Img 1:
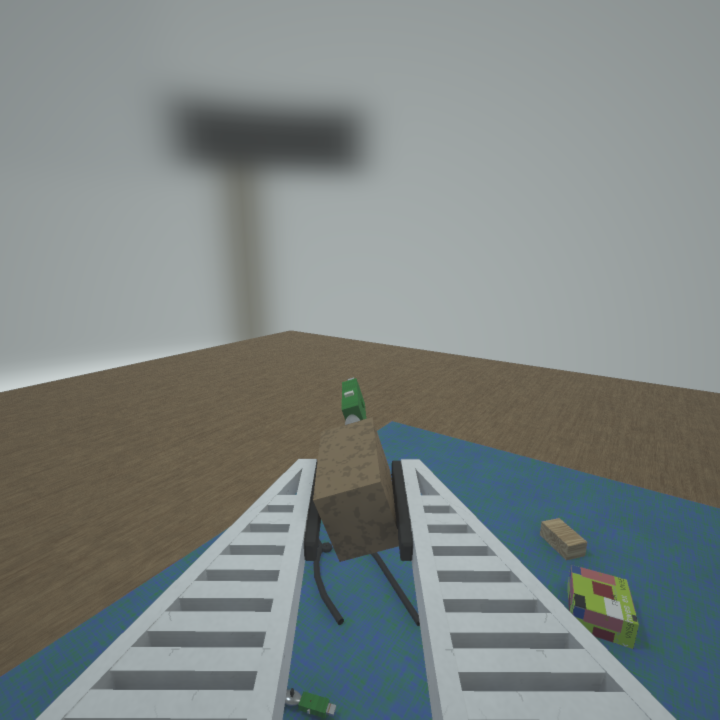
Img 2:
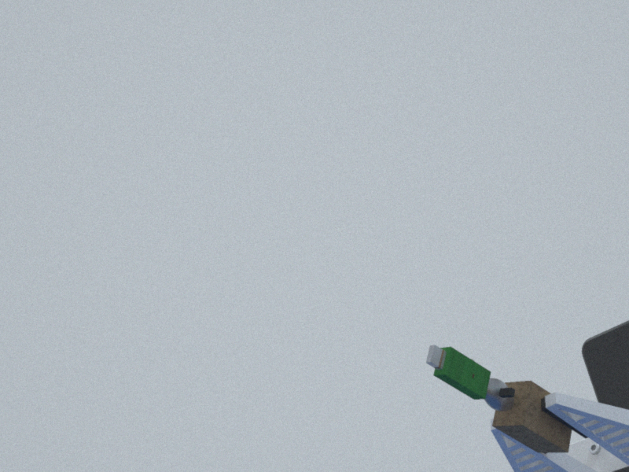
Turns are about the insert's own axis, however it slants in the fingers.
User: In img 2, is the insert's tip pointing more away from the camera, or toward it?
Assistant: toward
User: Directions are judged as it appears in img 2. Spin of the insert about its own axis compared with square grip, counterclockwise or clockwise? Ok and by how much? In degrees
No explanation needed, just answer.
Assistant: clockwise, 17 degrees
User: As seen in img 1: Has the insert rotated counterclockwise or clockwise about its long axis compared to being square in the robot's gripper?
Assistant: counterclockwise
